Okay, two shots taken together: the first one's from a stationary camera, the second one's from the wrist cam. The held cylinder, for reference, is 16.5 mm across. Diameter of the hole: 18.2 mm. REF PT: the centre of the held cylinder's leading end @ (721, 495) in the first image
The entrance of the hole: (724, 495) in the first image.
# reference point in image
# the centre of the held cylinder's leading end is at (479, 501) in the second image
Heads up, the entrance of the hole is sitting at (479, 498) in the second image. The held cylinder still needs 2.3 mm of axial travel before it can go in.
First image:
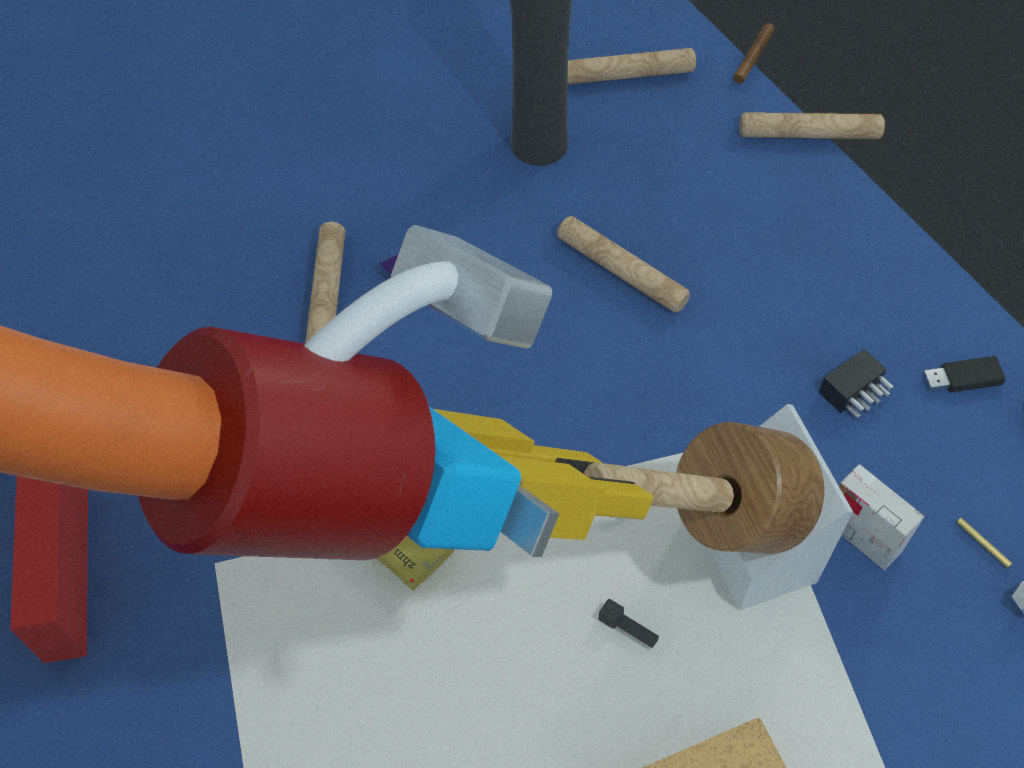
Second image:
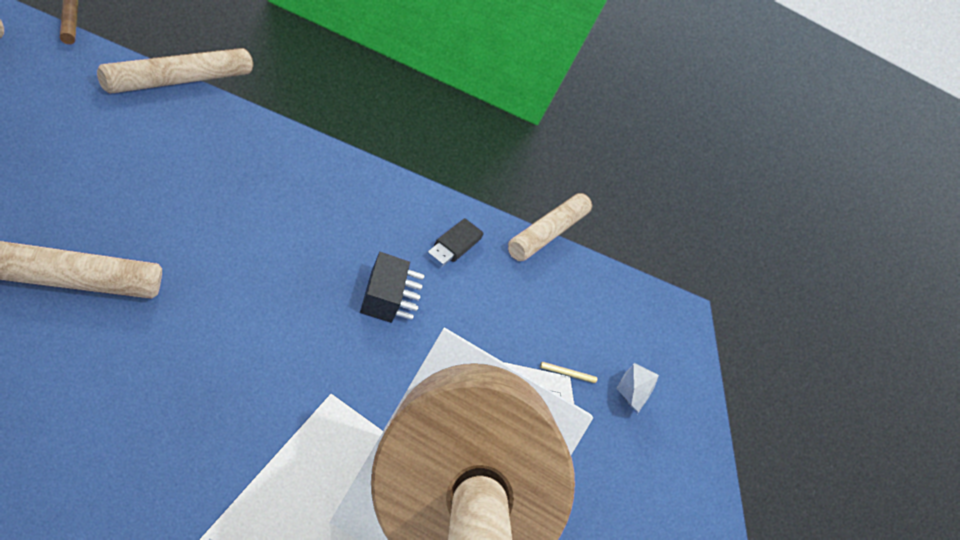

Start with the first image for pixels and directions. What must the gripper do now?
It's lined up and straight, so guide it straight in.
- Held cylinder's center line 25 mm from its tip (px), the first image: (690, 492)
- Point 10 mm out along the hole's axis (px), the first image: (712, 494)
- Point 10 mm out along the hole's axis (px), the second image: (479, 511)
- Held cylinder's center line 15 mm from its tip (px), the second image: (479, 521)
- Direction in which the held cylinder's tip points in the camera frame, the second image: [0.00, 0.00, 1.00]
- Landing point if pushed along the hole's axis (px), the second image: (479, 498)
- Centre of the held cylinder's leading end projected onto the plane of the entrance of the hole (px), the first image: (724, 495)

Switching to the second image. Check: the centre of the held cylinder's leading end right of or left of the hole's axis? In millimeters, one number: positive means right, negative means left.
0.0
